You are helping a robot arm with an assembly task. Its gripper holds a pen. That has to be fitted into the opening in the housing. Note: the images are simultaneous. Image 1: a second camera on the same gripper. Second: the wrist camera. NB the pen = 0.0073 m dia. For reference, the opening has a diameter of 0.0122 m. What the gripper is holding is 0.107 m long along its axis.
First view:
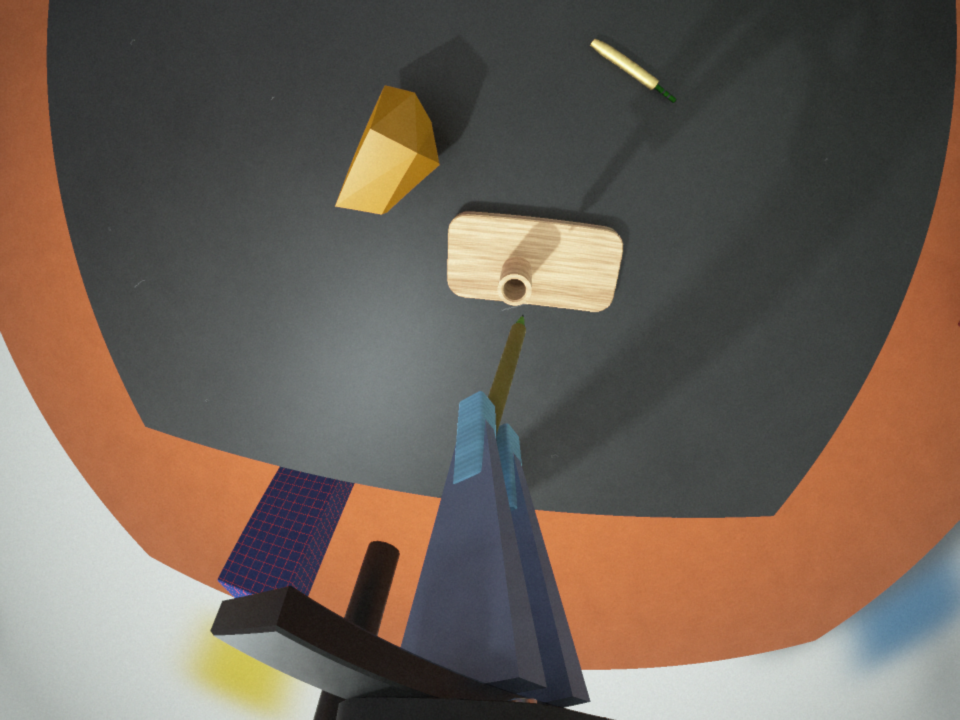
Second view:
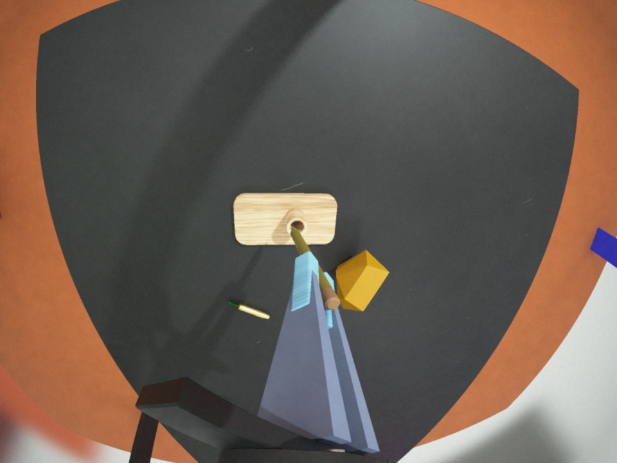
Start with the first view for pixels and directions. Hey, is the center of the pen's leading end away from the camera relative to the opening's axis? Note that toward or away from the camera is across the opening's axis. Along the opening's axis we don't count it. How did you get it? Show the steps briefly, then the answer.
The first view: leading end at [523, 314], opening at [514, 290]
The second view: leading end at [291, 227], opening at [297, 227]
Let g be the gap along the axis, d the offset away from the first view's camera, and s the offset to the right in the first view
s ≈ 5.6 mm
In the first view it looks 11.7 mm out along the axis: 0.41 g + 0.91 d - 0.03 s = 11.7
In the second view it looks -0.9 mm out along the axis: 0.41 g - 0.89 d - 0.18 s = -0.9
Solving: g = 14.4 mm, d = 6.5 mm
Answer: yes
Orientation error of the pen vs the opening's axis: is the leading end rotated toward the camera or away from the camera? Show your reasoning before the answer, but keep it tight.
If it were straight, the pen would be seen about 28° from end-on
It's seen about 32° from end-on
Its rear end leans 32 - 28 = 4° away from the camera, so its leading end points toward the camera
Answer: toward
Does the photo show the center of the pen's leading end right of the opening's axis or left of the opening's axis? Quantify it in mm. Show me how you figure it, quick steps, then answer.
Leading end at [523, 314], opening at [514, 290]
Gap along the axis ≈ 14.4 mm
Pushed straight in, it lands at [524, 302]
Its miss has a component of 10.7 px right
Scale that way ≈ 1.9 px/mm
Offset = 10.7 / 1.9 = 5.6 mm
Answer: 5.6 mm right
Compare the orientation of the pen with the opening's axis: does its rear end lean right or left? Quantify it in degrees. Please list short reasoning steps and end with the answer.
Leading end at [523, 314]
50 mm back along its center line: [503, 379]
If it were straight, that would be at [518, 373]
The difference has a component of 14.2 px left
At about 2.51 px/mm, that's 14.2 / 2.51 = 5.7 mm
Its rear end leans asin(5.7 / 50) = 7° that way, so its leading end points right
Answer: 7° left
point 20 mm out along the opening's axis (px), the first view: [512, 307]
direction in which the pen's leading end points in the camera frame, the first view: [0.24, -0.60, 0.76]
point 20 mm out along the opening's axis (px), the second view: [299, 237]
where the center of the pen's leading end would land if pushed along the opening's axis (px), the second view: [290, 220]
